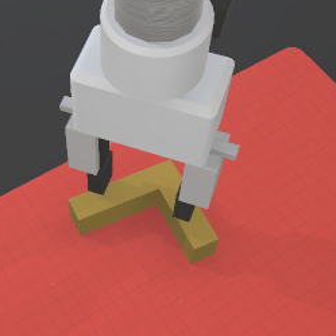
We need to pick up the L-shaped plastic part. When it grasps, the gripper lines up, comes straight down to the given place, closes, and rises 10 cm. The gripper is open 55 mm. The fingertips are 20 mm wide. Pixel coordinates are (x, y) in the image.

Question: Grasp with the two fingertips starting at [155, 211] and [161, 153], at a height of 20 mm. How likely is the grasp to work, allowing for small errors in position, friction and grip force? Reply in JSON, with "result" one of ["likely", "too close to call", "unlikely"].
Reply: {"result": "too close to call"}
